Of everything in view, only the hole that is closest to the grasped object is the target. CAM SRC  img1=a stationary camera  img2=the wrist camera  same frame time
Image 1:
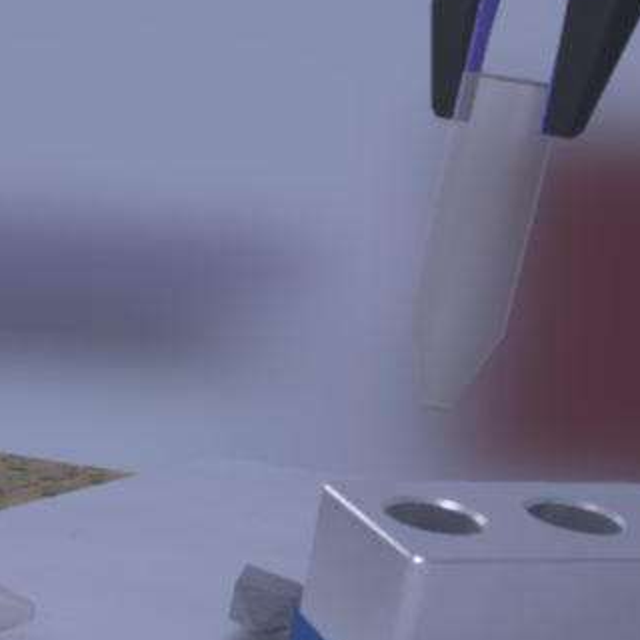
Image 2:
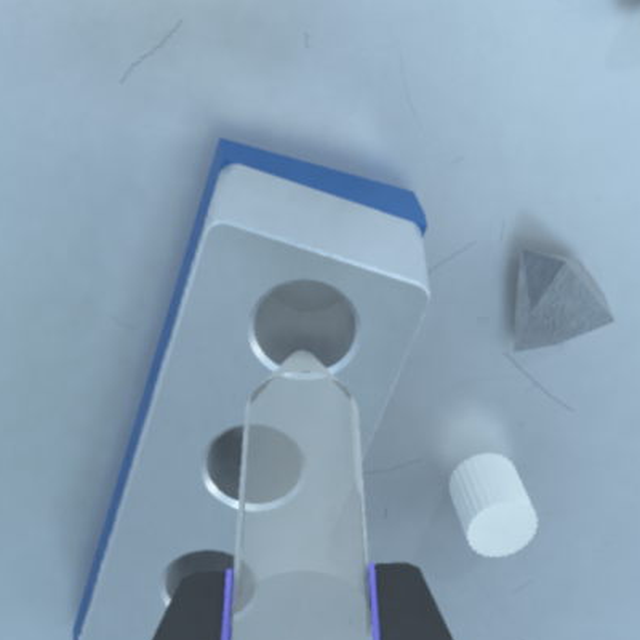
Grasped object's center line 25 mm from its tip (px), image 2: [301, 451]
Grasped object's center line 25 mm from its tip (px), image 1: [466, 278]
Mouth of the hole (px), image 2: [304, 331]

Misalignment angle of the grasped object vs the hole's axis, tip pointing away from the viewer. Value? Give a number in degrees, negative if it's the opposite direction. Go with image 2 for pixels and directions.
-4
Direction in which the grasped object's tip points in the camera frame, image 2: [-0.08, -0.59, 0.80]
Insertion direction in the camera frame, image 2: [-0.05, -0.53, 0.85]
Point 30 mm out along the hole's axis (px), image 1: [465, 369]
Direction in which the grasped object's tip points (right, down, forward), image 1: [-0.17, 0.93, 0.32]
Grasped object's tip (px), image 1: [435, 408]
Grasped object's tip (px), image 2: [302, 361]
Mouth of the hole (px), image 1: [434, 514]
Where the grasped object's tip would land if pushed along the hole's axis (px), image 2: [305, 302]
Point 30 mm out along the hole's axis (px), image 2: [300, 414]
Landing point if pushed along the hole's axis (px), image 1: [413, 517]

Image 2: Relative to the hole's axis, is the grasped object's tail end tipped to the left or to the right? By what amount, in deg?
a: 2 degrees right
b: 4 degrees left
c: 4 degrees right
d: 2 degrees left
a

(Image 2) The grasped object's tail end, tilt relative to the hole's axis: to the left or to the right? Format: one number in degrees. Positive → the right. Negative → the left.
+2

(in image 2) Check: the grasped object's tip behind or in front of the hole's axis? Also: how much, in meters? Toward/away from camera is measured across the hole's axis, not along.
In front, 0.006 m

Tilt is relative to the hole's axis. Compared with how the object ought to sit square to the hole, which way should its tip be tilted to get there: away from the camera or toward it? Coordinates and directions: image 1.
Away from the camera

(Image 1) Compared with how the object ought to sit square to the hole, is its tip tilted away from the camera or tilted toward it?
Toward it
